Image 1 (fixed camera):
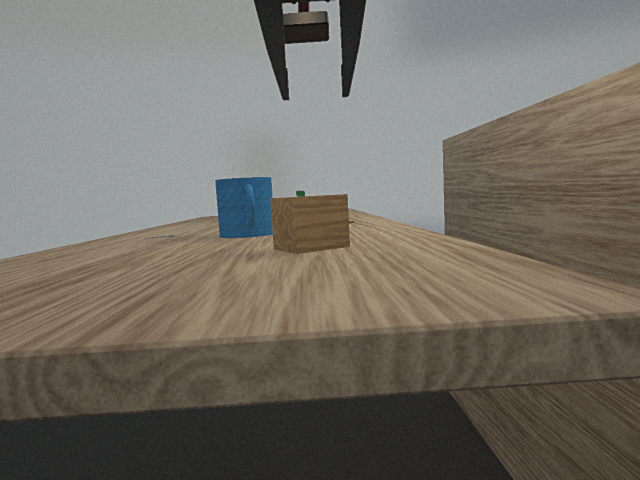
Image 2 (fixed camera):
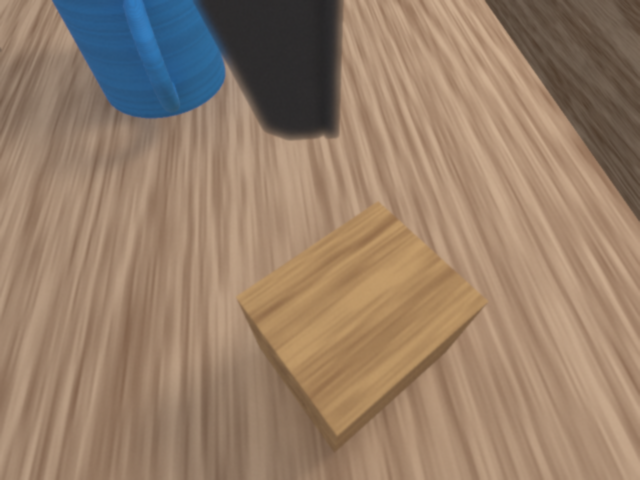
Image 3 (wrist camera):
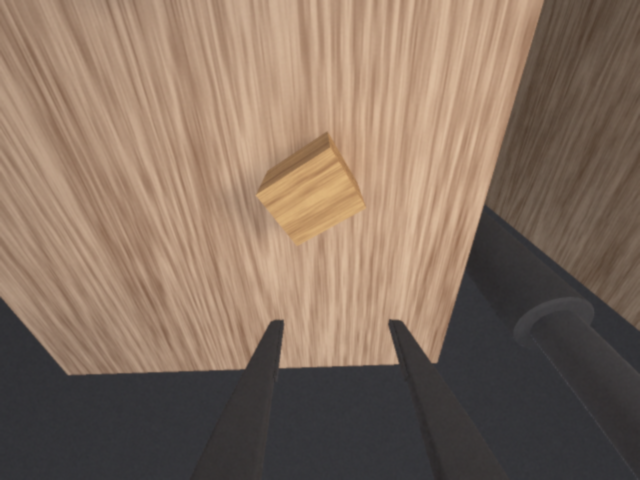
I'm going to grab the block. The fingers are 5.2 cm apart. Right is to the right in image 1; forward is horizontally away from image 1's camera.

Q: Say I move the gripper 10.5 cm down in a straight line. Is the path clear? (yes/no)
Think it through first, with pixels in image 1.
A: Path of the gripper's tip: (315, 98) to (321, 205)
Height above the table: 15.0 cm to 4.5 cm
After 9.6 cm, a finger hits the block at (294, 197).
Answer: no
